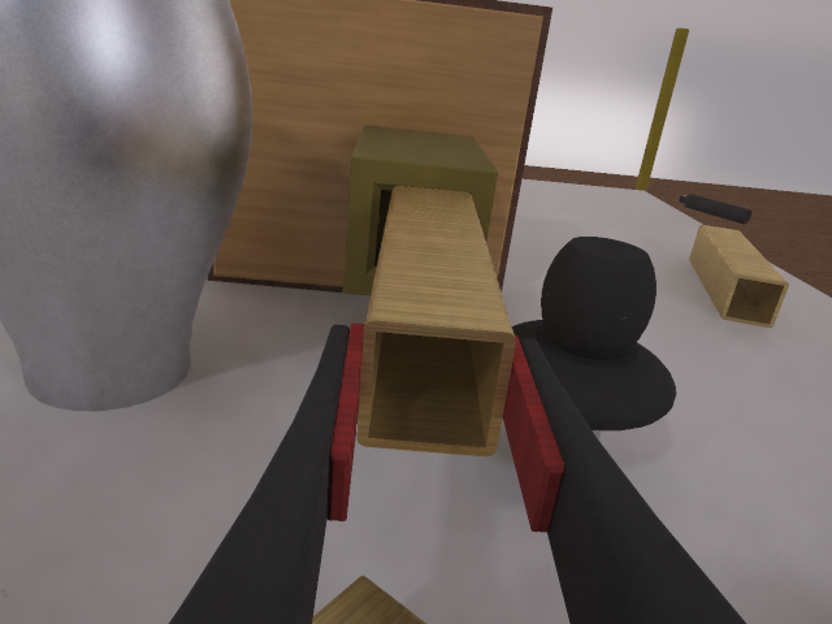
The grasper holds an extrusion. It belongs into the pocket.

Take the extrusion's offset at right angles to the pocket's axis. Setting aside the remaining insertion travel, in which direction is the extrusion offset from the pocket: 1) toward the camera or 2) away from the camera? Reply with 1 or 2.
1

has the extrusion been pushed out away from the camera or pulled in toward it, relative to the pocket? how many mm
pulled in toward the camera, 2.2 mm

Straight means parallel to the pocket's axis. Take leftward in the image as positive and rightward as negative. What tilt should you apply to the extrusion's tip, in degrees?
2°

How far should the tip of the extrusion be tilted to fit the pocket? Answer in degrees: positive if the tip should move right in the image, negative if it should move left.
-2°

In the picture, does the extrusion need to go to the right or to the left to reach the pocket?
It needs to go to the left.

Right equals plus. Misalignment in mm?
3.1 mm
